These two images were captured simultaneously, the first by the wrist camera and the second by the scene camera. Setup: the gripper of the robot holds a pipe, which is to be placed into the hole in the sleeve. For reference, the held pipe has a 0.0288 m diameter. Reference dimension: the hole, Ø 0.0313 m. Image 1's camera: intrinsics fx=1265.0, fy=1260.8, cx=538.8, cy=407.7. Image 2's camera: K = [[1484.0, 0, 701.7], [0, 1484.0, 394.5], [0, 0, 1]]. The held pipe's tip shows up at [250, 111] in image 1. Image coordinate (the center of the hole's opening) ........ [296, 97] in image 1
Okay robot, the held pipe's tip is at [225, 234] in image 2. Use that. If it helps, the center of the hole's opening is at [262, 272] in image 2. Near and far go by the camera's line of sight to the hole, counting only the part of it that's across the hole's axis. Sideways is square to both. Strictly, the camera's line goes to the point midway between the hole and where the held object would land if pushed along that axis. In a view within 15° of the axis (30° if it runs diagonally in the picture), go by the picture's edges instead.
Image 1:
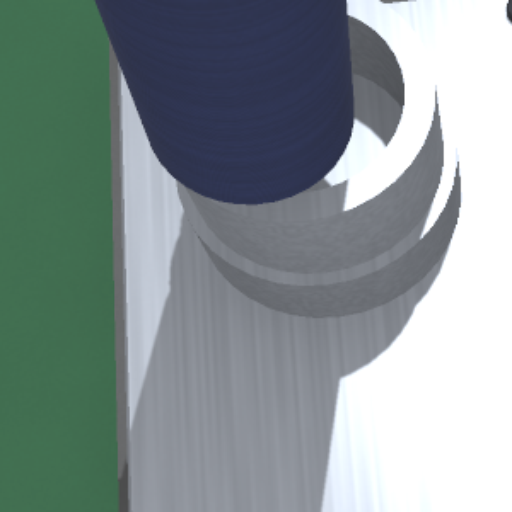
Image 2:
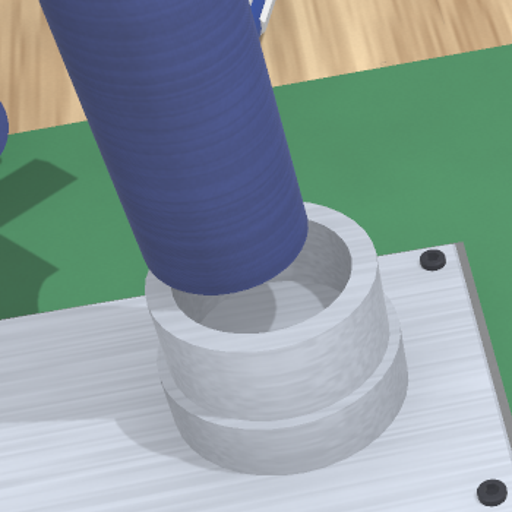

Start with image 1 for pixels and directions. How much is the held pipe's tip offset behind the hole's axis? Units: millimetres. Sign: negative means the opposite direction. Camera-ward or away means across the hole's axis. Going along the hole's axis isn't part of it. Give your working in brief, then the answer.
Image 1: tip at [250, 111], hole at [296, 97]
Image 2: tip at [225, 234], hole at [262, 272]
Let g be the gap along the axis, d the offset away from image 1's camera, and s the offset to the right in image 1
s ≈ -6.8 mm
In image 1 it looks -0.1 mm out along the axis: 0.56 g + 0.83 d + 0.03 s = -0.1
In image 2 it looks 7.9 mm out along the axis: 0.76 g + 0.11 d - 0.64 s = 7.9
Solving: g = 5.2 mm, d = -3.4 mm
=> -3.4
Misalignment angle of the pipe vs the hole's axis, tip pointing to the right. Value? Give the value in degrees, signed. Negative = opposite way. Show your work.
Tip at [250, 111]
20 mm back along its center line: [231, 27]
If it were straight, that would be at [215, 24]
The difference has a component of 14.0 px to the right
At about 8.13 px/mm, that's 14.0 / 8.13 = 1.7 mm
Its top leans asin(1.7 / 20) = 5° that way, so its tip points to the left
=> -5
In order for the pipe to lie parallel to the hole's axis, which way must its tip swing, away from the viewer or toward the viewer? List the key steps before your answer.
If it were straight, the pipe would be seen about 34° from end-on
It's seen about 31° from end-on
Its top leans 34 - 31 = 3° toward the viewer, so its tip points away from the viewer
=> Toward
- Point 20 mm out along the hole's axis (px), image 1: [268, 11]
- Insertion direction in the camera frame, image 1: [0.00, 0.32, 0.95]
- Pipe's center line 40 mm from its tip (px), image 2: [165, 55]
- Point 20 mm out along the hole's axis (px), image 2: [239, 183]
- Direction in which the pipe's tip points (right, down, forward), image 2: [-0.02, 0.61, 0.79]
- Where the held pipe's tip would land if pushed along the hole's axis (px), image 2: [231, 255]
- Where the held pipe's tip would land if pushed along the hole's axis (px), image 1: [258, 130]
